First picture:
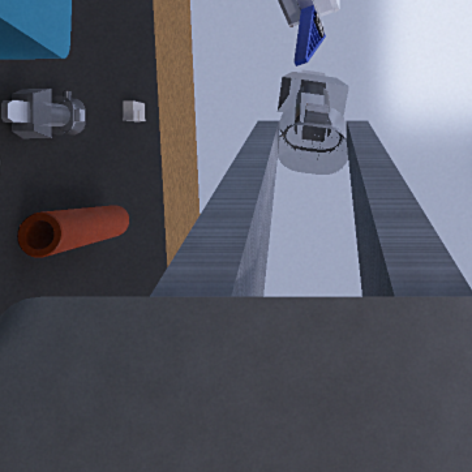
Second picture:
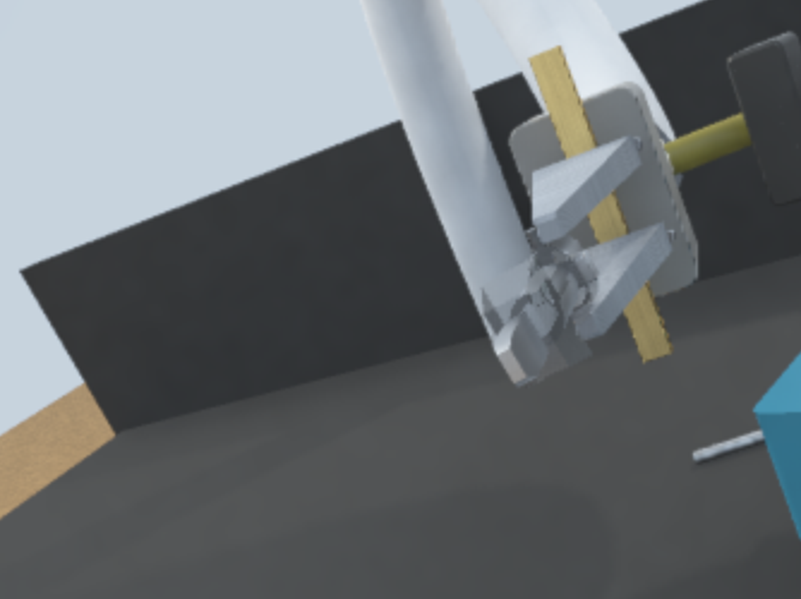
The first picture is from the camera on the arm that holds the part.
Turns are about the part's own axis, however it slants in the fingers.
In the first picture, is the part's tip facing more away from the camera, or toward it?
away
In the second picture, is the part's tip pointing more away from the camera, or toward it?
toward
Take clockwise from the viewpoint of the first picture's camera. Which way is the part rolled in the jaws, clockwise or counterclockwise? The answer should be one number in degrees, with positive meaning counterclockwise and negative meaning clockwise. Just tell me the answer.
-9
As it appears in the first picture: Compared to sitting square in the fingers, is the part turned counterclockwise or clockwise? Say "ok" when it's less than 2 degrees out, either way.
clockwise
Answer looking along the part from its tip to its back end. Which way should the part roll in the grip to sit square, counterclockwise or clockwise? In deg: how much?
9 degrees clockwise
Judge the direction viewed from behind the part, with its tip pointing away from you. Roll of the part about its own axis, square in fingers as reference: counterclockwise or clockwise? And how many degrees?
9 degrees clockwise
